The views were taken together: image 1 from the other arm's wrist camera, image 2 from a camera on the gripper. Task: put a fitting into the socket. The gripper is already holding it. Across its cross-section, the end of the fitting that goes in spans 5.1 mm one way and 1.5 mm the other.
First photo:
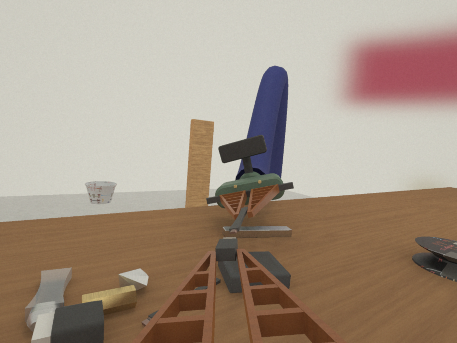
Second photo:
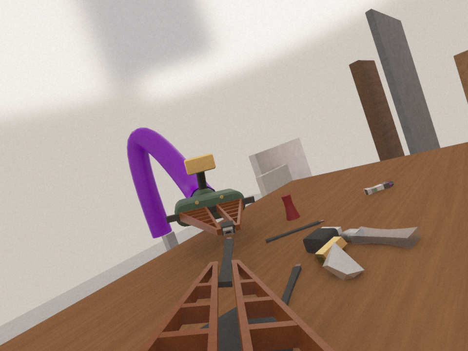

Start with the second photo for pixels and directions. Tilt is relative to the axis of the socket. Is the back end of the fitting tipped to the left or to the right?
left
